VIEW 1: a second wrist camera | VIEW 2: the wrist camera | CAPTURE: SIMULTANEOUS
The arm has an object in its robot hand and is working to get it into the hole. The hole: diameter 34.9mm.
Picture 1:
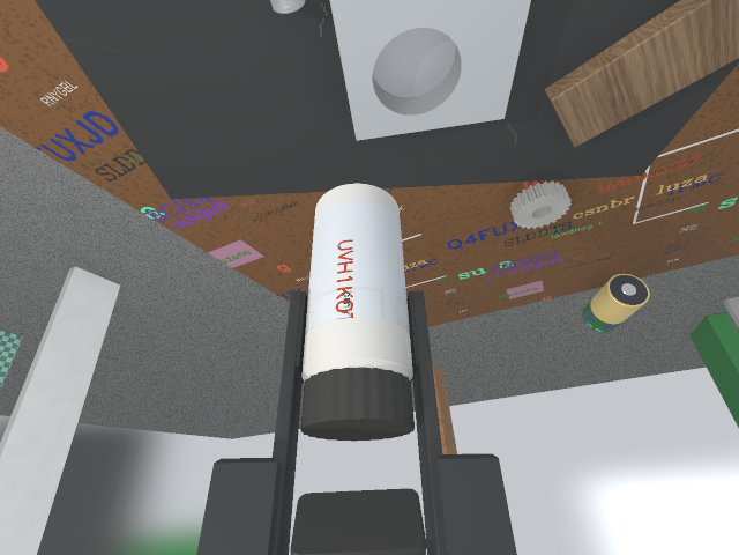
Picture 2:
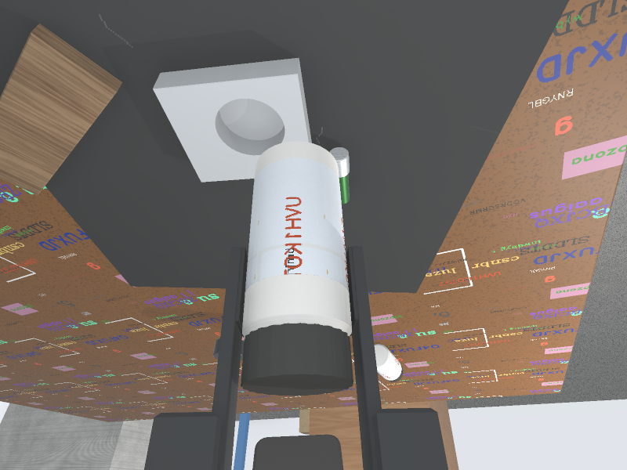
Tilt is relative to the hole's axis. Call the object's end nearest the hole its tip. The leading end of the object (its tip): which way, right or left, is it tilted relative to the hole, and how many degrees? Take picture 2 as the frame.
Left, 3°
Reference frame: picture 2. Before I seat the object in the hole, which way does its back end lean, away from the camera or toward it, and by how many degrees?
Away from the camera, by 2 degrees.
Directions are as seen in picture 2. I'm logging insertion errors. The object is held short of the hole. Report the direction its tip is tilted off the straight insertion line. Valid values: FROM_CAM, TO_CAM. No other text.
TO_CAM
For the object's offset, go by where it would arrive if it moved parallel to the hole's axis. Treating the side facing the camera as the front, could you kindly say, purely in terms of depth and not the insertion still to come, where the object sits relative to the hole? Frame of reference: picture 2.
In front of it
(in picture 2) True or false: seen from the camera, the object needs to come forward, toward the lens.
False
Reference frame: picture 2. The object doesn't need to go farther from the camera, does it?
Yes, it does.
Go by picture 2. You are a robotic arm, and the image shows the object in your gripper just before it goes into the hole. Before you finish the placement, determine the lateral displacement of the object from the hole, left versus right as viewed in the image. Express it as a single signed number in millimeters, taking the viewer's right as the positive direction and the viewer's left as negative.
+21.9 mm
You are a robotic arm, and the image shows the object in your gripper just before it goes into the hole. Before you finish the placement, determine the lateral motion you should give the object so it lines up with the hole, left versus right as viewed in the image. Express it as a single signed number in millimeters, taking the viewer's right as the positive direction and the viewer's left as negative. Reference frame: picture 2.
-21.9 mm
